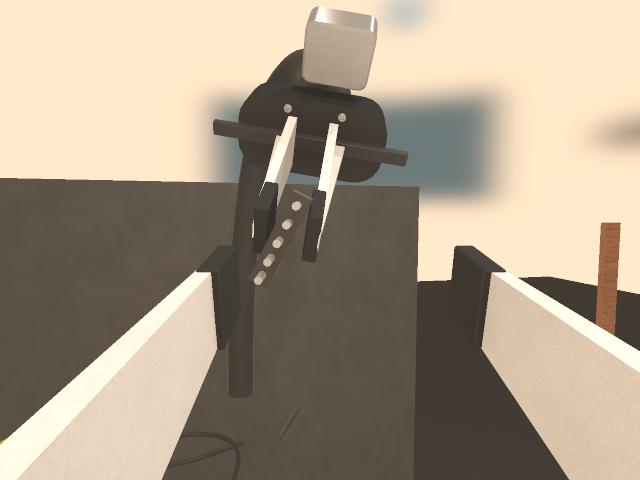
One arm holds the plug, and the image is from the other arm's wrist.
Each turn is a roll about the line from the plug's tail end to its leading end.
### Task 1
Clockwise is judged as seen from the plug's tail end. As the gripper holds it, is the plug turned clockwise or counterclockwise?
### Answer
counterclockwise
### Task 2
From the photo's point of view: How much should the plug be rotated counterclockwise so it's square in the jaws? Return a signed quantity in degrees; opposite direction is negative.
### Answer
18
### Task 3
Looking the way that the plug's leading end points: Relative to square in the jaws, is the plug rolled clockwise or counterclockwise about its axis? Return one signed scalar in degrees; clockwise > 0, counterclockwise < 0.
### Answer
-18
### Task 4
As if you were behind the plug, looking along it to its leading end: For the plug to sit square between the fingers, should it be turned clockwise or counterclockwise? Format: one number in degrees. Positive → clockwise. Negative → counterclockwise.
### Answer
18
